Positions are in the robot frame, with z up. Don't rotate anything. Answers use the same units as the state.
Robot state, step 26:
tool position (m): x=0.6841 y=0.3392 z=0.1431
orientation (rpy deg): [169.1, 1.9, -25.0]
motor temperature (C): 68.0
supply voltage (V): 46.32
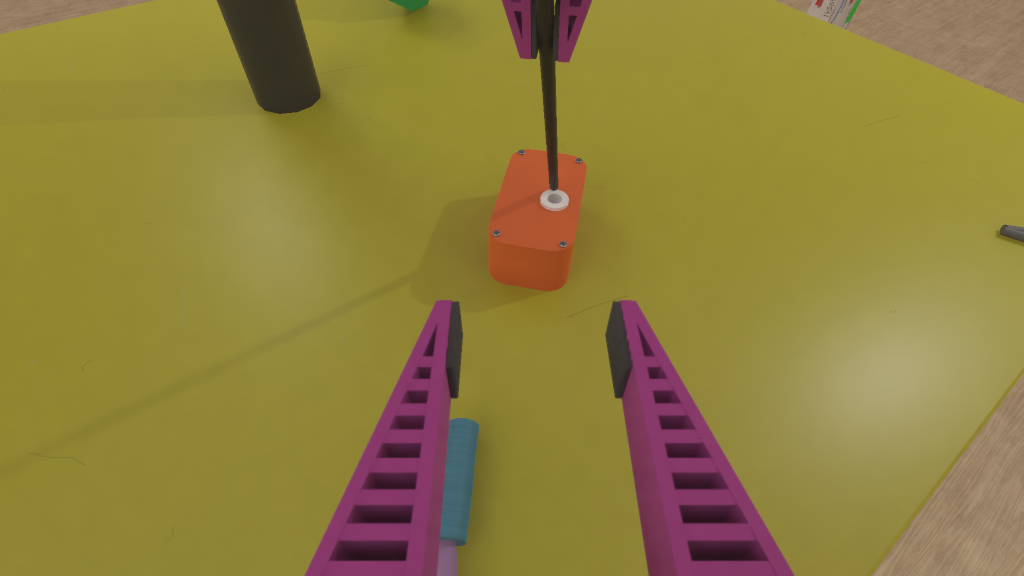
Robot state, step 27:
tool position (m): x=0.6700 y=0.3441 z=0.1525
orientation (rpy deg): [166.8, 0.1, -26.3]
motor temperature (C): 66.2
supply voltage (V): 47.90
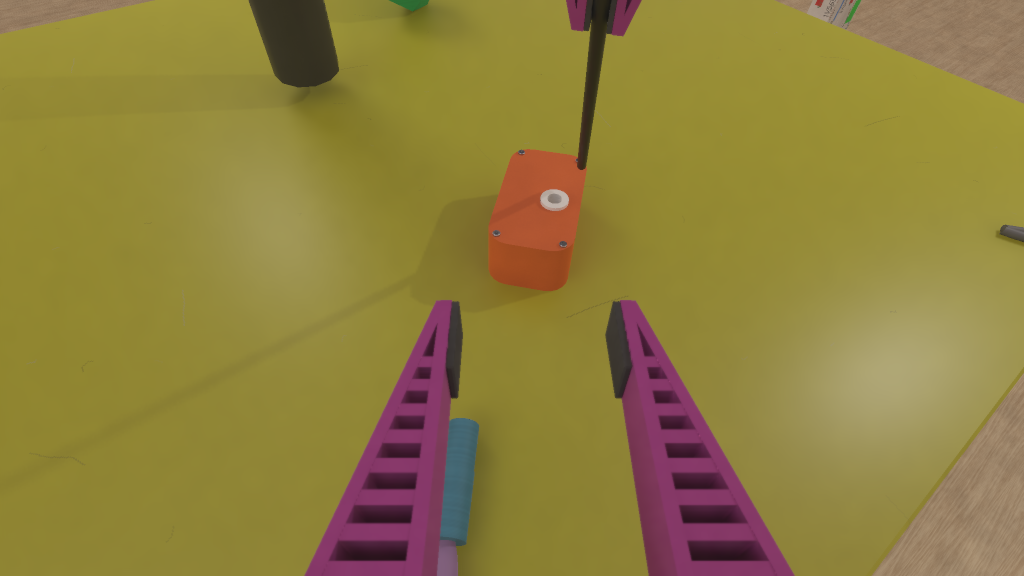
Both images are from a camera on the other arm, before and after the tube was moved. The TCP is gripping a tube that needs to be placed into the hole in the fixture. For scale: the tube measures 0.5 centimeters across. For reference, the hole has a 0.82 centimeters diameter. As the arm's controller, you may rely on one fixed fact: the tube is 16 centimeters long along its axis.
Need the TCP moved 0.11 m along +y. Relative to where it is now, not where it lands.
x=0.0000 y=0.1100 z=0.0000

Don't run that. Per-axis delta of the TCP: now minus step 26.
x=-0.0141 y=0.0049 z=0.0094
